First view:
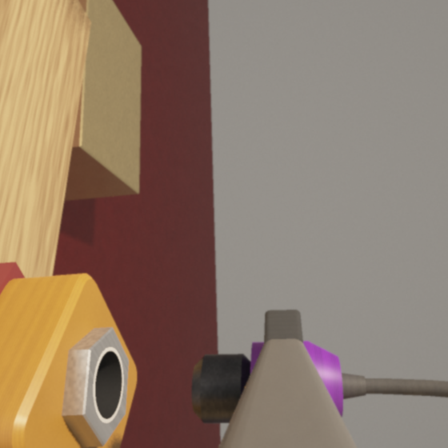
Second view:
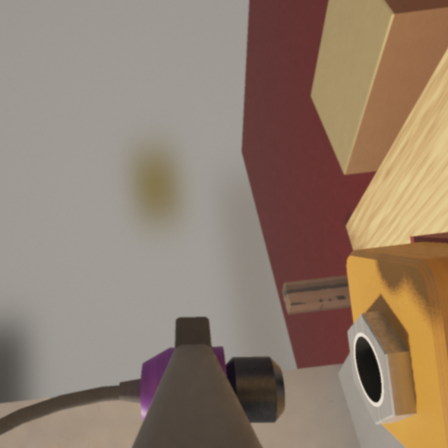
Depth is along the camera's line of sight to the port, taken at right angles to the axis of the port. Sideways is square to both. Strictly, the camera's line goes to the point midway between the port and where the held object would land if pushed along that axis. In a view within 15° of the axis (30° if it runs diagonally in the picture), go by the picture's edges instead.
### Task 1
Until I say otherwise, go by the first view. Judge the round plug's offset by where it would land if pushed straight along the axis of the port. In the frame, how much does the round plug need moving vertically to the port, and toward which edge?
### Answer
1.9 mm, toward the top edge
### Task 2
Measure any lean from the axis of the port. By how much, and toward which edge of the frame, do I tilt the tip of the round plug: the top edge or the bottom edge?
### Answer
2° toward the bottom edge
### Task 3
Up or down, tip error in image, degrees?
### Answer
Up 2°
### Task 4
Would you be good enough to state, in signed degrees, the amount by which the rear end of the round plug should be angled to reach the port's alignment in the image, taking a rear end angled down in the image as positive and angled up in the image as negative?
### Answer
-2°
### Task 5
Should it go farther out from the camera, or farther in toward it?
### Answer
Farther out from the camera, 2.9 mm.
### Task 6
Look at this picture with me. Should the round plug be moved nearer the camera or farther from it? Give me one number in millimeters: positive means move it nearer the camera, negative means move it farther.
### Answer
-2.9 mm
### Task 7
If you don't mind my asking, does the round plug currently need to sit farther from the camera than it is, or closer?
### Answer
farther
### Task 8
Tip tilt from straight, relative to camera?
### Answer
5° toward the camera.
